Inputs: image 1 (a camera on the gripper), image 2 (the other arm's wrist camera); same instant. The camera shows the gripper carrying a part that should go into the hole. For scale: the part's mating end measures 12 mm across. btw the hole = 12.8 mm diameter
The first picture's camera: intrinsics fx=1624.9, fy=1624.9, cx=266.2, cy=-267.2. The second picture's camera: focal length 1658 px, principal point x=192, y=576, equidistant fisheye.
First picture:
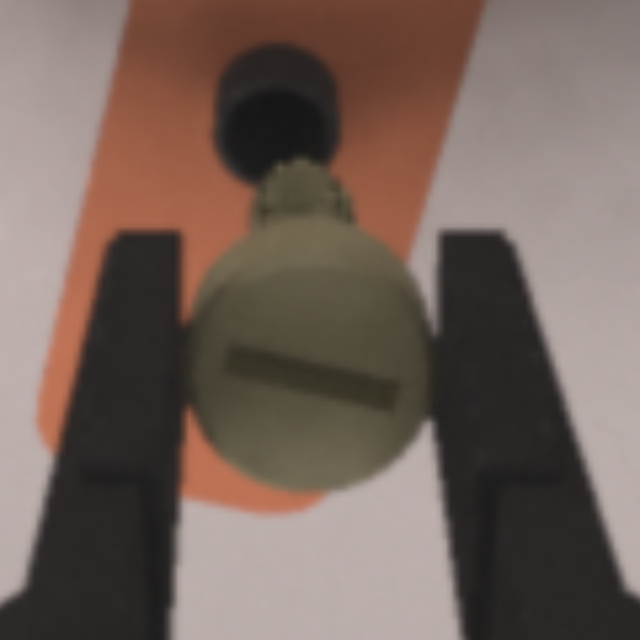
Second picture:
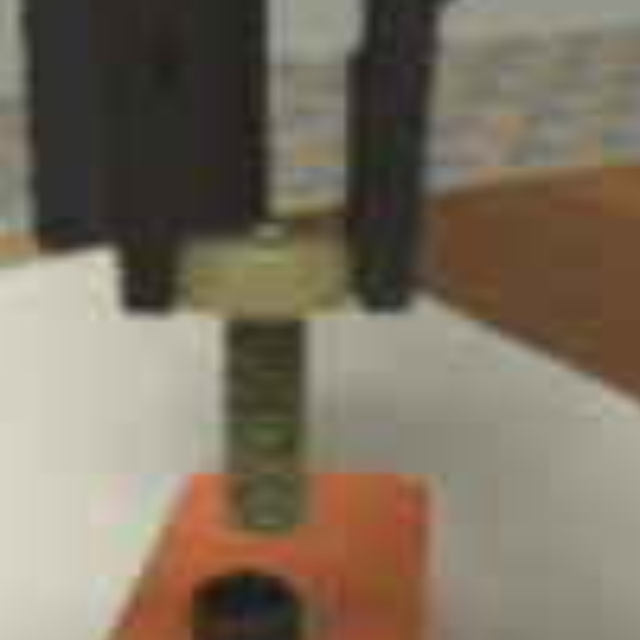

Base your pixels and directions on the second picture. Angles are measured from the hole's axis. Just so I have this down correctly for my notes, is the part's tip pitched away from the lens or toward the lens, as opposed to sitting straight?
Toward
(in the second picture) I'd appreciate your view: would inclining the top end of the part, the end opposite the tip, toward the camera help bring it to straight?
Yes
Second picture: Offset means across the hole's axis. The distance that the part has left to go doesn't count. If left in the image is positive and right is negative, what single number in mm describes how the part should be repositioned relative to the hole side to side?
+3.1 mm
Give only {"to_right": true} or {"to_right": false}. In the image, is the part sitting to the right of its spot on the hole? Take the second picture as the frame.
{"to_right": true}
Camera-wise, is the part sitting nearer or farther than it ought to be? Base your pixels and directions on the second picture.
nearer
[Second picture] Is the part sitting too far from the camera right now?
No
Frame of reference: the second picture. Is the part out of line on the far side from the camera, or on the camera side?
On the camera side, 2.7 mm.
